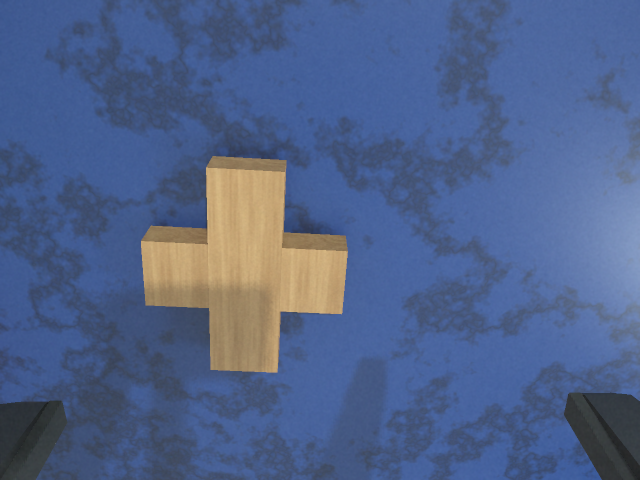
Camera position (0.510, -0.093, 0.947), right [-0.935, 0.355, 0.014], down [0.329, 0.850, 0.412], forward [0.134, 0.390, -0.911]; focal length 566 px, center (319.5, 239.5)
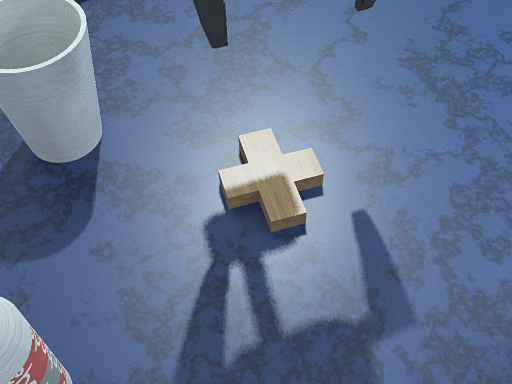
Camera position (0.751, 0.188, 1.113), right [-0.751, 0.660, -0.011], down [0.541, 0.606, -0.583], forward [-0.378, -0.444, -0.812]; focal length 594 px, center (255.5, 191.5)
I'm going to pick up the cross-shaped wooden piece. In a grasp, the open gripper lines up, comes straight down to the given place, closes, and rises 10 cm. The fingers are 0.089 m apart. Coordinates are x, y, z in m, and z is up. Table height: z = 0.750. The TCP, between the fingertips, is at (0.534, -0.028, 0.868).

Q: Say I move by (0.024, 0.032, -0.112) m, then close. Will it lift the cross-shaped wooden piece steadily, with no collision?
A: No.

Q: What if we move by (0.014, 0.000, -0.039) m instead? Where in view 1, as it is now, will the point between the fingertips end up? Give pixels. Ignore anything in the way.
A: (262, 313)

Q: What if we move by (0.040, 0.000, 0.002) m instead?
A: (115, 475)

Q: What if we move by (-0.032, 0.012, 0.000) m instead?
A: (508, 401)

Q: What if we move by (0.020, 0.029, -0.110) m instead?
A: (292, 281)
